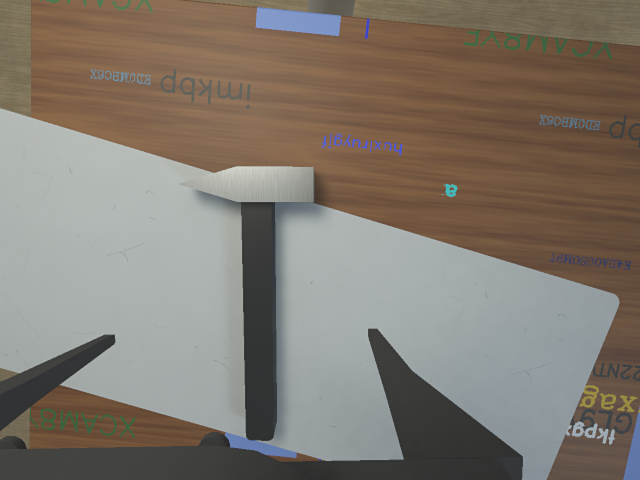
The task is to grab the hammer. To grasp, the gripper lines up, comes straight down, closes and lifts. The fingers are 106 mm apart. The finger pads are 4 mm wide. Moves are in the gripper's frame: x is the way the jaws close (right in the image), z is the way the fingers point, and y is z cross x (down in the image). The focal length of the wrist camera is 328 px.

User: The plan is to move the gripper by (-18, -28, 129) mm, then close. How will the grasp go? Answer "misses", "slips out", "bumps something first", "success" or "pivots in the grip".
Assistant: misses
